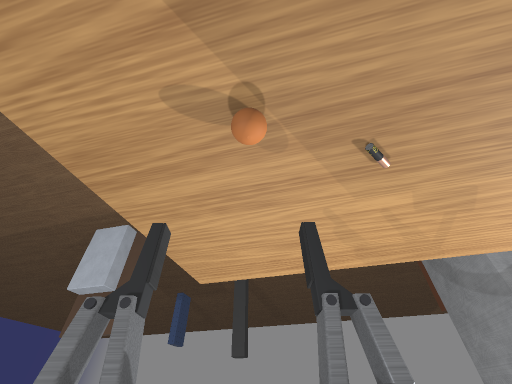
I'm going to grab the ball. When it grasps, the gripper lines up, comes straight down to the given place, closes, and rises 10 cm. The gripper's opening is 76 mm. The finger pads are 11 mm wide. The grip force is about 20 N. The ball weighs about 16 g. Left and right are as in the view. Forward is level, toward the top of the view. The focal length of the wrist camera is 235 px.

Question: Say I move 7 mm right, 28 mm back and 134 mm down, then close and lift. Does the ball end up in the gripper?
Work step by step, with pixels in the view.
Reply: Open fingertips: (212, 133) and (284, 133)
Their height above the table: 20 mm
Way in: clear.
The fingers overlap it by 17 mm from their tips.
Width at the pads: 36 mm
Once gripped, the pads press on it about 10° from head-on.
Weight: about 16 g
Center of mass: (249, 126), 7 mm horizontally from the middle of where it's gripped
The pads can hold that.
Answer: Yes.
